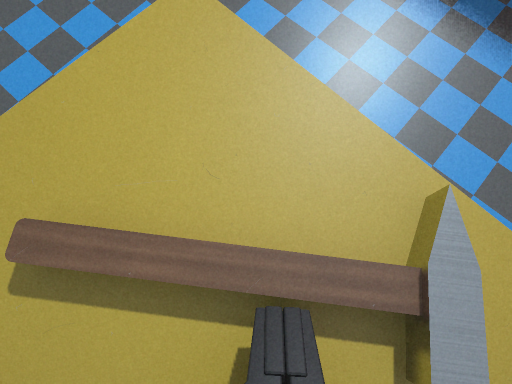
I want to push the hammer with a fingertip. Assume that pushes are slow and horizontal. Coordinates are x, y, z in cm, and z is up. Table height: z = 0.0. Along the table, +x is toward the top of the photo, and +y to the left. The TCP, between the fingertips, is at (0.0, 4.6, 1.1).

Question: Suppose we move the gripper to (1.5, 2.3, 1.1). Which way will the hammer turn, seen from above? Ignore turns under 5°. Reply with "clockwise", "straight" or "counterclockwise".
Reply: clockwise

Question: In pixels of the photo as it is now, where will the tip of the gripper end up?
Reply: (337, 284)

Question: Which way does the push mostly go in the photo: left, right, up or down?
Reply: right

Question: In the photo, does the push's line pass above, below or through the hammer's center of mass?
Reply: Above it
